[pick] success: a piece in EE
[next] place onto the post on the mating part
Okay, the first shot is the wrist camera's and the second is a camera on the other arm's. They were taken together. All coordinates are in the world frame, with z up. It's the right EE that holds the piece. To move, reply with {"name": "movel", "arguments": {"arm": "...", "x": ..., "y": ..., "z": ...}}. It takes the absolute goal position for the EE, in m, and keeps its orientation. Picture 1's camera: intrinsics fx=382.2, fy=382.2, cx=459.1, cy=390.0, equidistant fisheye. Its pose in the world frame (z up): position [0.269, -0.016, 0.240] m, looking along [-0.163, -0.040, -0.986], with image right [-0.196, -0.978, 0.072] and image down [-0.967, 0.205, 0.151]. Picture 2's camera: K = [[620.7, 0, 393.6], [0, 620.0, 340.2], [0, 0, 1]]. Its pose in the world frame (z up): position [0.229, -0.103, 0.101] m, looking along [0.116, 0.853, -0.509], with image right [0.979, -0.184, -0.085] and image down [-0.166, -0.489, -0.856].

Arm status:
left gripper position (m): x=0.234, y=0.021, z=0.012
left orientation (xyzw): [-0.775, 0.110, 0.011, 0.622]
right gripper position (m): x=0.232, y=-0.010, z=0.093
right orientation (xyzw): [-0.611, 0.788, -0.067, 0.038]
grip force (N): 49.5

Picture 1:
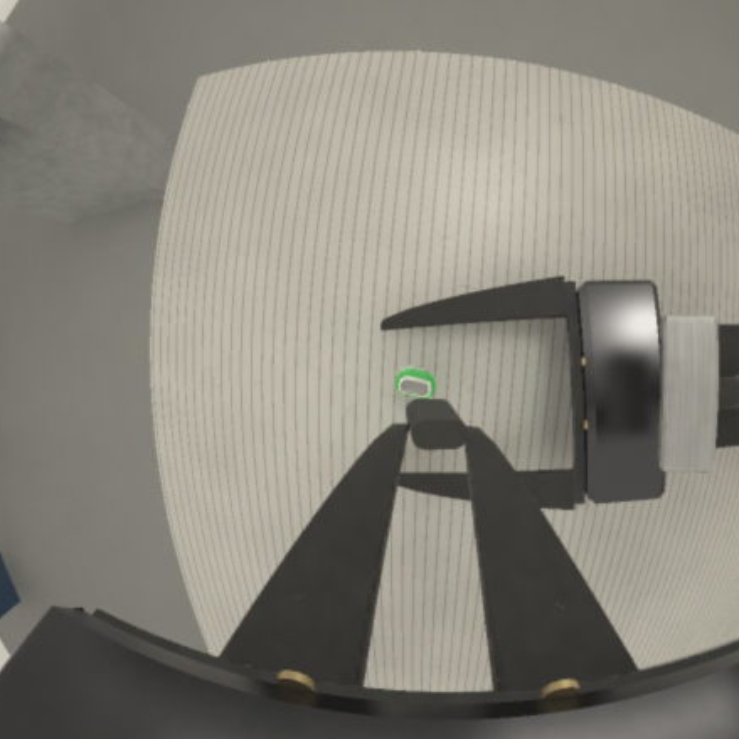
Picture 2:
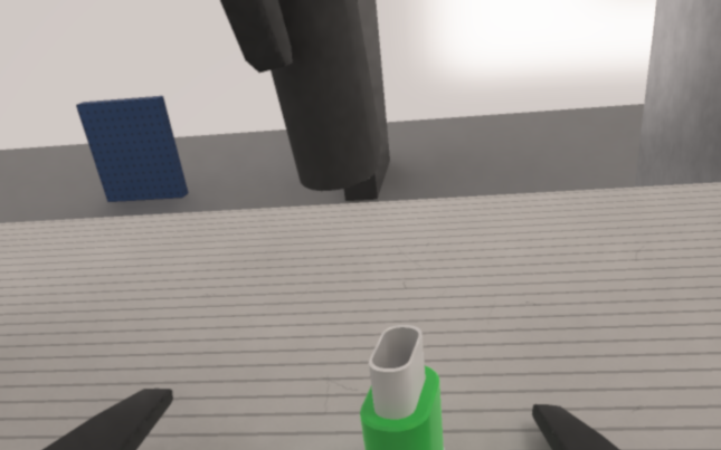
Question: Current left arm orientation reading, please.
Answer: [-0.775, 0.110, 0.011, 0.622]
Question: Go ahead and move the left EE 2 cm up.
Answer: {"name": "movel", "arguments": {"arm": "left", "x": 0.234, "y": 0.021, "z": 0.032}}
